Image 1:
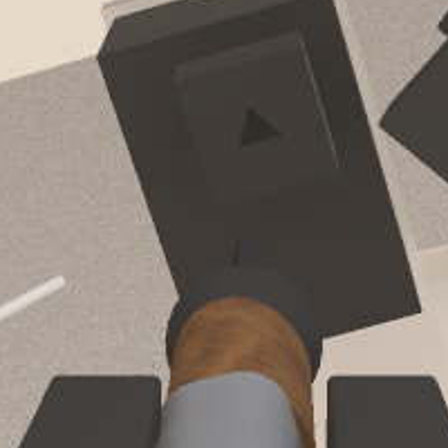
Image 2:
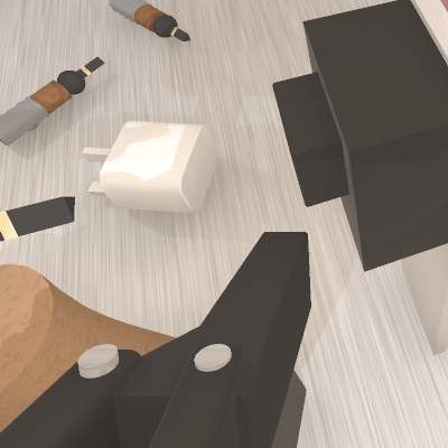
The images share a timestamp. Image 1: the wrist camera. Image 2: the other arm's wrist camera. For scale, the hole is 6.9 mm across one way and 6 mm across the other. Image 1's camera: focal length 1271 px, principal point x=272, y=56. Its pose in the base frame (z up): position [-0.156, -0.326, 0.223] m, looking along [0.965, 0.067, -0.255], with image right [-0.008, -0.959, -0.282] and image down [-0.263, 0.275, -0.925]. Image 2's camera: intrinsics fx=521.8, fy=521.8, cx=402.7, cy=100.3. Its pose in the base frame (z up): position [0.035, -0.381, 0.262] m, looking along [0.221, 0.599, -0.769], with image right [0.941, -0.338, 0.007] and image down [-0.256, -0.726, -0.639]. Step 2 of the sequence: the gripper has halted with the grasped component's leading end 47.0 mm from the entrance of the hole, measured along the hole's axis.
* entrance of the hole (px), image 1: x=256, y=130
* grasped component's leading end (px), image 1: x=247, y=259
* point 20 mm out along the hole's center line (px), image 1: x=256, y=174
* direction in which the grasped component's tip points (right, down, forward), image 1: [0.00, -0.23, 0.97]
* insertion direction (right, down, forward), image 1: [-0.01, -0.26, 0.96]
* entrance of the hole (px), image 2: x=288, y=146
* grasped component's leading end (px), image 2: x=71, y=204
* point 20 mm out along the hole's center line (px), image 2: x=200, y=171
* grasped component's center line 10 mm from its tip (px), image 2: x=18, y=218
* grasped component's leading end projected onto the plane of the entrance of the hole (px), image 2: x=288, y=144
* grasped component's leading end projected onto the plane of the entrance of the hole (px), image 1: x=251, y=135

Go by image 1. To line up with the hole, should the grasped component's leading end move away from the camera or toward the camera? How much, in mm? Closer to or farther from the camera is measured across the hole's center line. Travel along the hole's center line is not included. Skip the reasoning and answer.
toward, 1 mm

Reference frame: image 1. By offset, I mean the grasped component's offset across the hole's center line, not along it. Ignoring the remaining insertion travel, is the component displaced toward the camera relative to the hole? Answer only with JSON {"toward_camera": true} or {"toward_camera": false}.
{"toward_camera": false}

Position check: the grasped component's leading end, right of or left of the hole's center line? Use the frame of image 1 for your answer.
left

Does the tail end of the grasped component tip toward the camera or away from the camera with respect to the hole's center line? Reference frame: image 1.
toward

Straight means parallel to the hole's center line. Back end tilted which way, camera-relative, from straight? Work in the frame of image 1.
Toward the camera.
